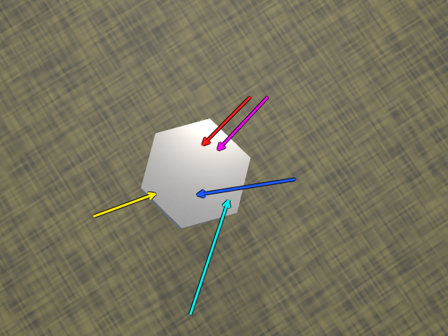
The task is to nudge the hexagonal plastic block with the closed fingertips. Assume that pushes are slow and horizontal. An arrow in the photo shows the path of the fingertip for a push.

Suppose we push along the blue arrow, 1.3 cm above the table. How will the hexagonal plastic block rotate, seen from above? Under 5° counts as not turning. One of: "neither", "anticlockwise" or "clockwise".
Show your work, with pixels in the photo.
The push goes from (294, 179) to (197, 194).
In the photo, it goes mostly left.
The center of mass is at (193, 177).
The push's line passes below the center of mass.
Pushing left, below the center of mass, turns it clockwise.
Answer: clockwise
